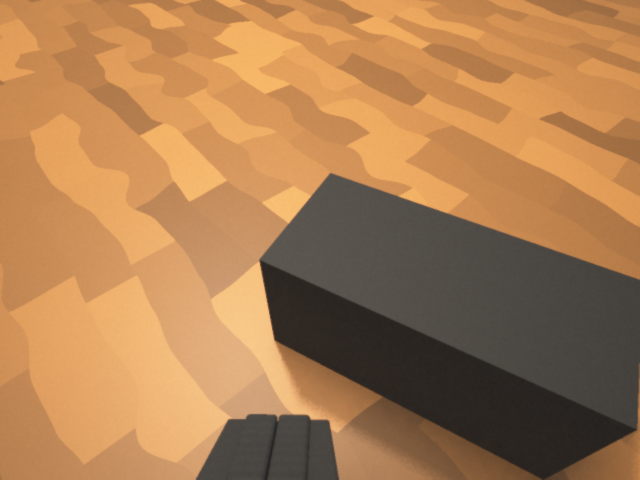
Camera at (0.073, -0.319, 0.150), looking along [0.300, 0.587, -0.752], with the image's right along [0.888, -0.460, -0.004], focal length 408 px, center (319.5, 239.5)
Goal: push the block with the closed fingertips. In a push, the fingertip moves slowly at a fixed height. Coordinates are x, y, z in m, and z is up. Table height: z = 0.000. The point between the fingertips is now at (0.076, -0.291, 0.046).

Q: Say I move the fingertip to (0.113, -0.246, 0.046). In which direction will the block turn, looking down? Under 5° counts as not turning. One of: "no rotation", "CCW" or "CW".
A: CW

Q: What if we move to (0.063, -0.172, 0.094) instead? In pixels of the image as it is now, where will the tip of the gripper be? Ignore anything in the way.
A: (72, 54)

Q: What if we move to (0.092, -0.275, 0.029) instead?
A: (309, 386)

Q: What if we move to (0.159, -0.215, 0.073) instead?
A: (401, 104)
